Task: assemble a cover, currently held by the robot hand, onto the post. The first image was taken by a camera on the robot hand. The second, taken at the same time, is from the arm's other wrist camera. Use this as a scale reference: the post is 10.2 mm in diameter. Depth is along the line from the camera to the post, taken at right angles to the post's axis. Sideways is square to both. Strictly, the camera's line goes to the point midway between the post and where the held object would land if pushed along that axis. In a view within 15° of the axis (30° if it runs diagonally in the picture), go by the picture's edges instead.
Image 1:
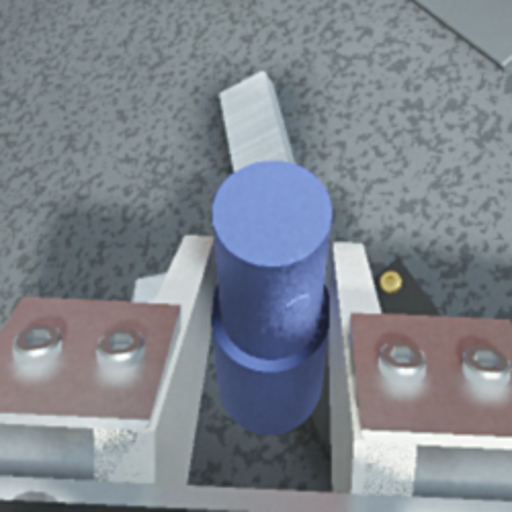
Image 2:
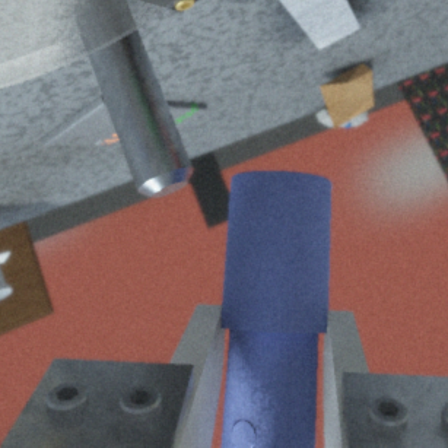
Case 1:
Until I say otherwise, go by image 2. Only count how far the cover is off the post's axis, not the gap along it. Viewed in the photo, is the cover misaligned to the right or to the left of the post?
Right

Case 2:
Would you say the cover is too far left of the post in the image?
No

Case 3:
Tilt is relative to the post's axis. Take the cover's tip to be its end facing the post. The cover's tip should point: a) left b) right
a
